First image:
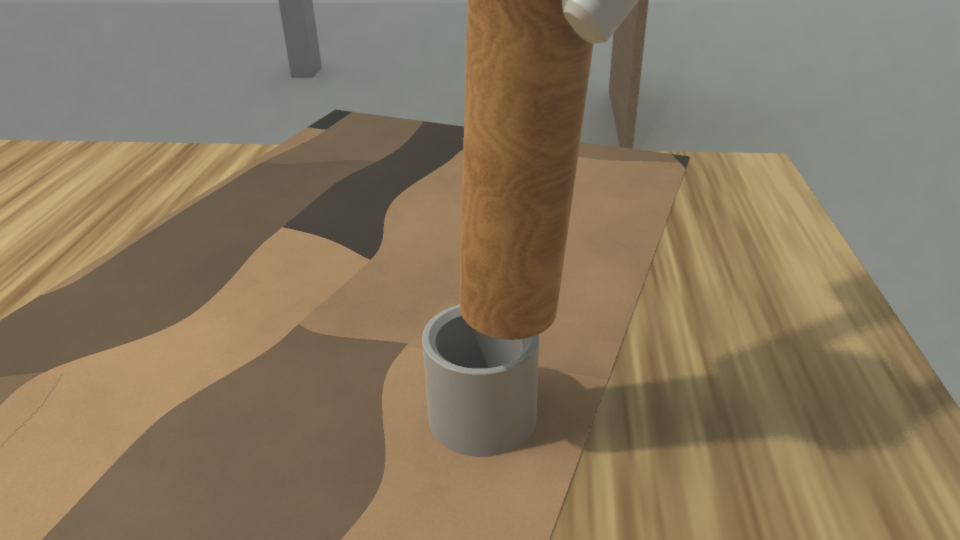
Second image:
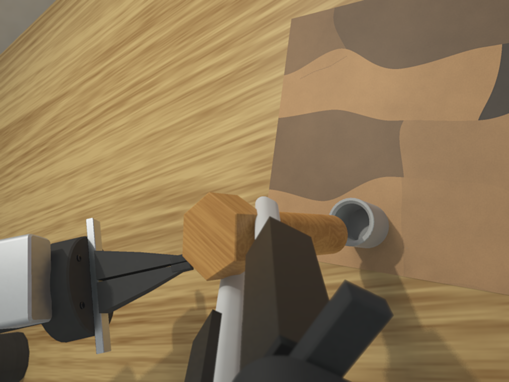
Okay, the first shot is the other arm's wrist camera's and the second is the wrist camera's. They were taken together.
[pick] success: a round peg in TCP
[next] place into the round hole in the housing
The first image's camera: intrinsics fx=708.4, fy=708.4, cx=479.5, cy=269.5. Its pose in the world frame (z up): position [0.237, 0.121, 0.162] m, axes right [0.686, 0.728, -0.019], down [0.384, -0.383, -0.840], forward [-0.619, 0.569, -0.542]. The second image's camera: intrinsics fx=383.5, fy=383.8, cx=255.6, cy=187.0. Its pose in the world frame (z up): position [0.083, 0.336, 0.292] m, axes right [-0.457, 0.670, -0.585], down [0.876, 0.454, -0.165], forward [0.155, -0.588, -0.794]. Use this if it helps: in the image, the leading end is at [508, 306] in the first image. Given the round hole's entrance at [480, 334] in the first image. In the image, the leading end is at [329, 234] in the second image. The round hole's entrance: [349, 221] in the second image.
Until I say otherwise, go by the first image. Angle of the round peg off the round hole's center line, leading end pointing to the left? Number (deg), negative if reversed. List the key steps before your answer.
Leading end at [508, 306]
50 mm back along its center line: [521, 137]
If it were straight, that would be at [508, 130]
The difference has a component of 12.5 px to the right
At about 4.38 px/mm, that's 12.5 / 4.38 = 2.9 mm
Its tail end leans asin(2.9 / 50) = 3° that way, so its leading end points to the left
So: 3
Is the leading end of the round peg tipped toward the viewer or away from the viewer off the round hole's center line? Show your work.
Leading end at [508, 306]
50 mm back along its center line: [521, 137]
If it were straight, that would be at [508, 130]
The difference has a component of 6.6 px toward the viewer
At about 1.67 px/mm, that's 6.6 / 1.67 = 4.0 mm
Its tail end leans asin(4.0 / 50) = 5° that way, so its leading end points away from the viewer
So: away
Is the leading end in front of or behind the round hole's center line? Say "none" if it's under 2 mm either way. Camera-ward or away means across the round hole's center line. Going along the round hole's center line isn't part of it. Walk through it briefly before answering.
The first image: leading end at [508, 306], round hole at [480, 334]
The second image: leading end at [329, 234], round hole at [349, 221]
Let g be the gap along the axis, d the offset away from the first image's camera, and s the offset to the right in the first image
s ≈ 7.8 mm
In the first image it looks 7.4 mm out along the axis: 0.79 g + 0.62 d - 0.01 s = 7.4
In the second image it looks 11.0 mm out along the axis: 0.39 g - 0.81 d - 0.44 s = 11.0
Solving: g = 17.0 mm, d = -9.6 mm
So: in front
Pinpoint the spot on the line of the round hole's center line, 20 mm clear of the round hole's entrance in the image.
[479, 277]
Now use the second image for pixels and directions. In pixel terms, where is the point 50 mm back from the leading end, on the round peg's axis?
[287, 234]
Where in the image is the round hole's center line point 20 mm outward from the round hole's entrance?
[338, 218]
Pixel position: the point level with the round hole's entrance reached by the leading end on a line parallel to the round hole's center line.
[340, 235]
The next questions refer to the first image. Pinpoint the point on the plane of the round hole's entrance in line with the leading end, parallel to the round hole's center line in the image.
[507, 355]
